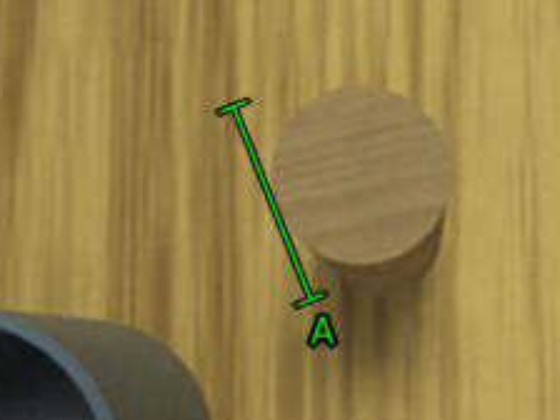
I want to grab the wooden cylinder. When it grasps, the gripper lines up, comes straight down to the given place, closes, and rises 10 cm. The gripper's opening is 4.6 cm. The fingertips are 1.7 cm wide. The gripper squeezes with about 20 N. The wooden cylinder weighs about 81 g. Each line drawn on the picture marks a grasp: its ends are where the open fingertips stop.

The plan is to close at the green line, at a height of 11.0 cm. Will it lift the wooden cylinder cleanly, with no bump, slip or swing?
No.
